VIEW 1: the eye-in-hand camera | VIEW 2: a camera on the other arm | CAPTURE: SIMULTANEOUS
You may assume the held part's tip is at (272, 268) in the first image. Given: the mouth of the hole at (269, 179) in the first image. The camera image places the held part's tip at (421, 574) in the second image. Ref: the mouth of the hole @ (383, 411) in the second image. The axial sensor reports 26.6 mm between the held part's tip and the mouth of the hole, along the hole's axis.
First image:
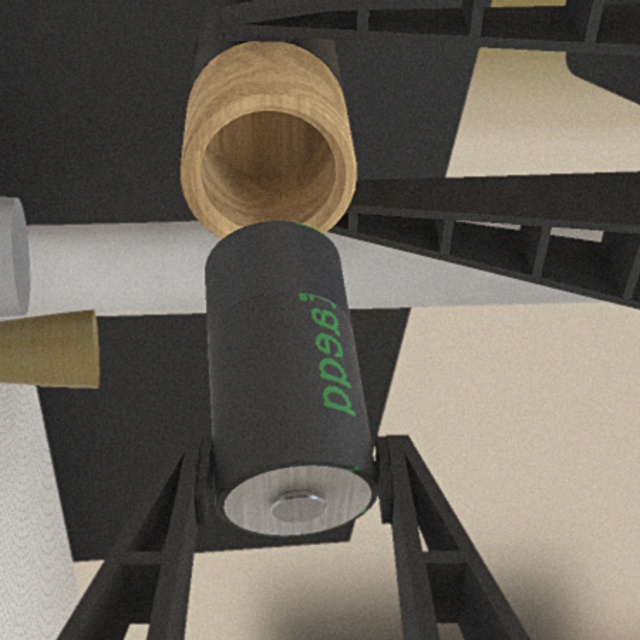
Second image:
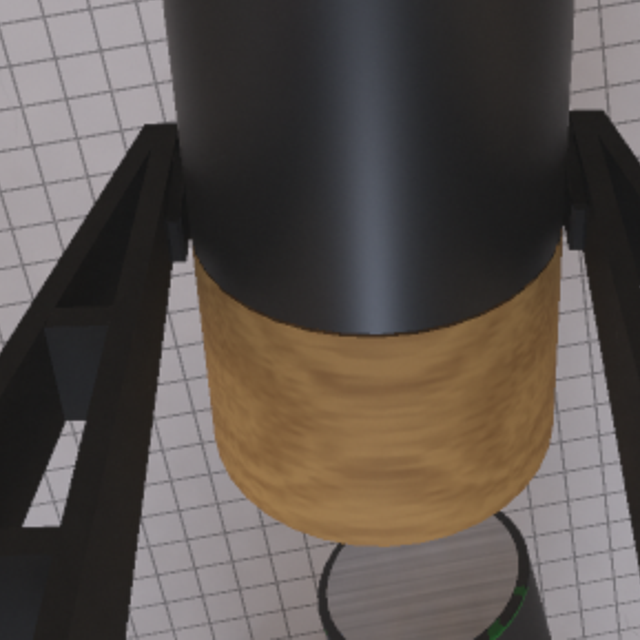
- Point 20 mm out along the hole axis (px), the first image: (270, 232)
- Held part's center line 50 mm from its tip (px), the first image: (298, 502)
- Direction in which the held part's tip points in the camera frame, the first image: [-0.10, -0.82, 0.57]
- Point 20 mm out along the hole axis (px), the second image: (387, 536)
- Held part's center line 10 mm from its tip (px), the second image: (440, 631)
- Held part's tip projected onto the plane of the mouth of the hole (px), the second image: (419, 411)
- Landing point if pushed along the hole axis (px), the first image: (270, 195)
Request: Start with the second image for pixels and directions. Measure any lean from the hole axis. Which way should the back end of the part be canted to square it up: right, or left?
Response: It should be canted left.
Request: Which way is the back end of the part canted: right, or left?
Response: It's canted right.
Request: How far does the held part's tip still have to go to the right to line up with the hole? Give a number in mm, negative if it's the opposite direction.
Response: -3.9
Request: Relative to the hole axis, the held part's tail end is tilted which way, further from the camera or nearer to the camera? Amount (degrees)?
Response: Nearer, 3°
